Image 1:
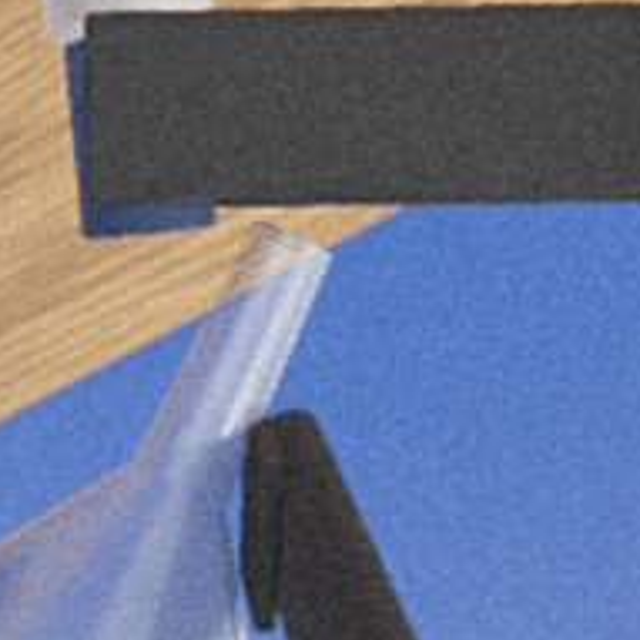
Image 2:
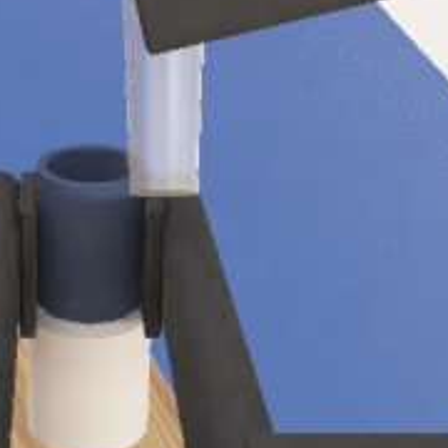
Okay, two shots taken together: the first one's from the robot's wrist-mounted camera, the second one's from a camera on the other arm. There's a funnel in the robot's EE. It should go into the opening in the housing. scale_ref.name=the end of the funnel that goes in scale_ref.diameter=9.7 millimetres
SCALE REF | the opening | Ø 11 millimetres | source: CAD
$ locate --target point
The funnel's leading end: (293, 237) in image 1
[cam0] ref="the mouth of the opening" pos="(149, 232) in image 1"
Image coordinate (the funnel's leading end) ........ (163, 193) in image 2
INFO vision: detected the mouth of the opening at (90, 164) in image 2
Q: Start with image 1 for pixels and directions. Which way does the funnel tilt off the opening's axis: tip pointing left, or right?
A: Right

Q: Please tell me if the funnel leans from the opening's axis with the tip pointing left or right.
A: Right

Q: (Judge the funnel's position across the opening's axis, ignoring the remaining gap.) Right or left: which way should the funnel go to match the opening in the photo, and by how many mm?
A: Left, 14 mm

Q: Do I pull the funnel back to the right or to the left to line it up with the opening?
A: left

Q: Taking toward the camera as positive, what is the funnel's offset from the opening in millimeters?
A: 7 mm
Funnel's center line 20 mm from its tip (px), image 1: (203, 429)
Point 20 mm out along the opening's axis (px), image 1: (169, 432)
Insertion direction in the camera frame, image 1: [-0.10, -0.99, -0.09]
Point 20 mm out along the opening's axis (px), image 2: (91, 9)
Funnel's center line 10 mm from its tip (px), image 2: (163, 107)
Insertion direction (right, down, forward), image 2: [0.00, 0.91, 0.42]
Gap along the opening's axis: 2 mm
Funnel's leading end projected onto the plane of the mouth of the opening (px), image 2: (162, 210)
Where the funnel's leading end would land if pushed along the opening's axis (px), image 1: (291, 215)

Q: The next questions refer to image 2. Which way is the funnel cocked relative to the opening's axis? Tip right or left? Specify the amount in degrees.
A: 1.2° right

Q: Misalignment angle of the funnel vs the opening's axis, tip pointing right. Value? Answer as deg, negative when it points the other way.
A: 1.2
